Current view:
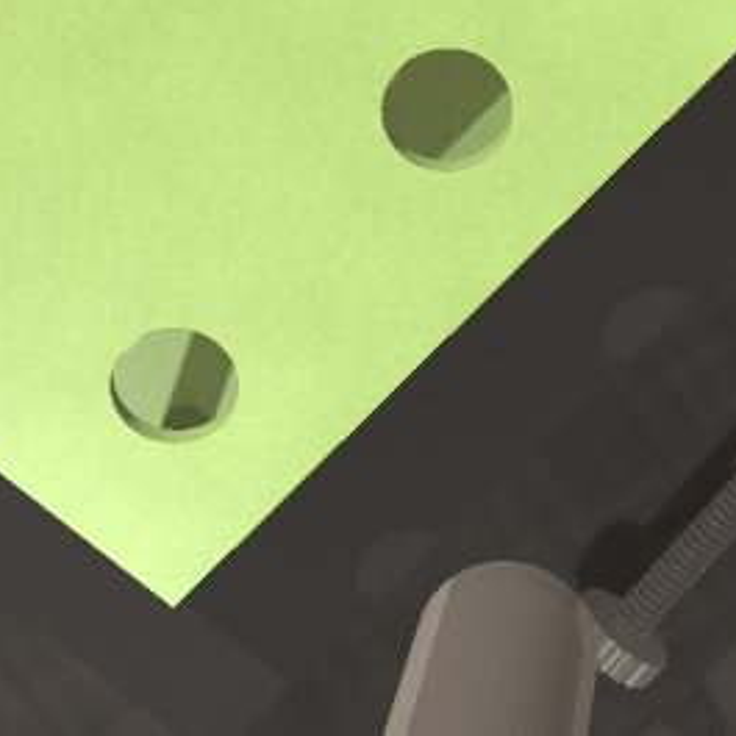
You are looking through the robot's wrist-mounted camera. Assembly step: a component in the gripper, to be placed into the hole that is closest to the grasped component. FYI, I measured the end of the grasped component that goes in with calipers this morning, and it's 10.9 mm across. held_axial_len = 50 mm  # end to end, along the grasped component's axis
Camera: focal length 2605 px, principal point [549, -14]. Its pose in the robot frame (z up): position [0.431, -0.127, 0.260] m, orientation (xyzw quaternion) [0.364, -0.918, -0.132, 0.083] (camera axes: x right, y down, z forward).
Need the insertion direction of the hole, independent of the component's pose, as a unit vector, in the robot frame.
[0.00, 0.00, -1.00]

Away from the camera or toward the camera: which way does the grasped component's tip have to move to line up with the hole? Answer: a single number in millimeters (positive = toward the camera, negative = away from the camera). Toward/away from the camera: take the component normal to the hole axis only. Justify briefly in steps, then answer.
Leading end at [508, 641], hole at [447, 110]
Gap along the axis ≈ 84.5 mm
Pushed straight in, it lands at [469, 136]
Its miss has a component of 27.5 px away from the camera
Scale that way ≈ 10.36 px/mm
Offset = 27.5 / 10.36 = 2.7 mm
Final answer: 2.7

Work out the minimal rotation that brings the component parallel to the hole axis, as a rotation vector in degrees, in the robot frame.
[-1, -11, 0]

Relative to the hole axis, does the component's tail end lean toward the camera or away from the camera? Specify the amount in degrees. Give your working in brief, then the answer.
If it were straight, the component would be seen about 32° from end-on
It's seen about 24° from end-on
Its tail end leans 32 - 24 = 8° toward the camera, so its leading end points away from the camera
Final answer: Toward, 8°

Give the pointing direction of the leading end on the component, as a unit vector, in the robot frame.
[-0.20, 0.02, -0.98]

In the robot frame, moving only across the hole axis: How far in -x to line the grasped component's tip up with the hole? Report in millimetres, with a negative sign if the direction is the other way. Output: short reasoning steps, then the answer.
Move right ≈ -1.9 mm, along [-0.69, -0.73, 0.00]
Move away from the camera ≈ -2.7 mm, along [-0.73, 0.69, 0.00]
x: -1.9 × -0.69 + -2.7 × -0.73 = 3.3 mm
Final answer: -3.3

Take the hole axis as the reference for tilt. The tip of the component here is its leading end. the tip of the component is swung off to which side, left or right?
right

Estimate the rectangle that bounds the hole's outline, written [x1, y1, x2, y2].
[381, 48, 512, 171]

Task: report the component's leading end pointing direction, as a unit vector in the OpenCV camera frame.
[0.08, -0.16, 0.98]

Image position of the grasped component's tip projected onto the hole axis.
[474, 605]
